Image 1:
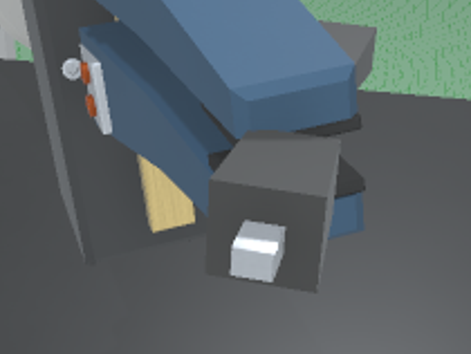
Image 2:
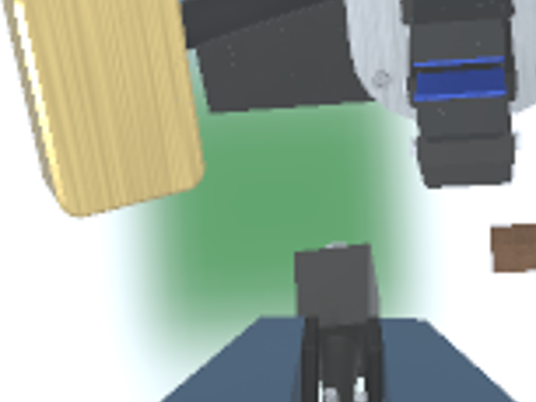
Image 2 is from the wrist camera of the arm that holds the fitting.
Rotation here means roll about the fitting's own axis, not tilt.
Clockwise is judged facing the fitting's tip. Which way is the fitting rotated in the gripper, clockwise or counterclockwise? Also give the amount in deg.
Clockwise, 9°

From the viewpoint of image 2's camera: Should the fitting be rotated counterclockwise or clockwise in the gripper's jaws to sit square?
Clockwise

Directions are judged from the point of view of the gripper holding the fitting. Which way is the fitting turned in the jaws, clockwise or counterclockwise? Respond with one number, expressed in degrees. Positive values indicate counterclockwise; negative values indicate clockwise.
9

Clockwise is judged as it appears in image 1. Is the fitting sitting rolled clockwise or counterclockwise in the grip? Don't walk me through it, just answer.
Clockwise
